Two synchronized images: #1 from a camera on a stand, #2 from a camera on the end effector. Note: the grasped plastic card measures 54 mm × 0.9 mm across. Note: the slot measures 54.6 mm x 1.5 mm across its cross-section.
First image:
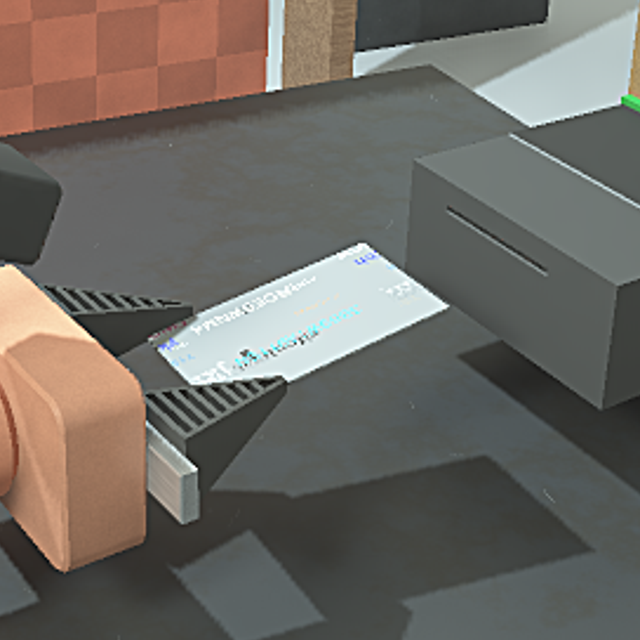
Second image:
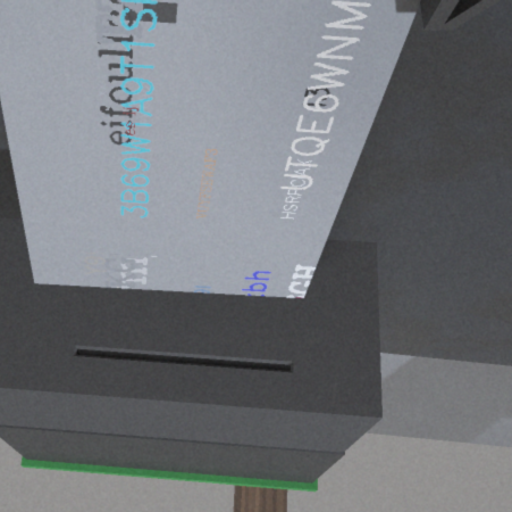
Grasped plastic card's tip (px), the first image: [404, 274]
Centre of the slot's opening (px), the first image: [494, 239]
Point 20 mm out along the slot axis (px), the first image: [451, 252]
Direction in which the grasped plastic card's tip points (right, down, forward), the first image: [0.84, -0.31, 0.45]
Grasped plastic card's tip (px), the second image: [169, 289]
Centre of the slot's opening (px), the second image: [182, 358]
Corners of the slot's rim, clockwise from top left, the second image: [79, 348], [287, 363], [287, 369], [79, 353]
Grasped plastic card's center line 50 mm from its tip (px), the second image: [189, 100]
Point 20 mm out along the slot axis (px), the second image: [182, 332]
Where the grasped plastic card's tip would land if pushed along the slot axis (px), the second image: [173, 353]
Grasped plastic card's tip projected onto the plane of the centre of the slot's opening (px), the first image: [499, 245]
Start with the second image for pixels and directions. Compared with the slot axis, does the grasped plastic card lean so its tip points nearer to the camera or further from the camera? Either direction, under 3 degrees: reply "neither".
Nearer
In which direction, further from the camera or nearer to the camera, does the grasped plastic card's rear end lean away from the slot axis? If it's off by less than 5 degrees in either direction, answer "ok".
Further
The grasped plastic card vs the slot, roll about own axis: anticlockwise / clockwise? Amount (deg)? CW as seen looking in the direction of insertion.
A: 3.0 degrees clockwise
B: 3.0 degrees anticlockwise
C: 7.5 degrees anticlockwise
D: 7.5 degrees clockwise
B
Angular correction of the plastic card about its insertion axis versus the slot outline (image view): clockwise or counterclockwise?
clockwise
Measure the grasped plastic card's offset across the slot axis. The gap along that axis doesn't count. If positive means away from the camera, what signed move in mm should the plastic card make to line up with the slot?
-2 mm
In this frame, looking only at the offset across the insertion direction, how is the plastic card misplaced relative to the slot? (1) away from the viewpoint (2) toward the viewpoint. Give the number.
1
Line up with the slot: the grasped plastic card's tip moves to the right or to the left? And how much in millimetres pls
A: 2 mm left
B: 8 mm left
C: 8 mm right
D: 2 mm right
D
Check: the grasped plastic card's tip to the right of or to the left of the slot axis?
Left
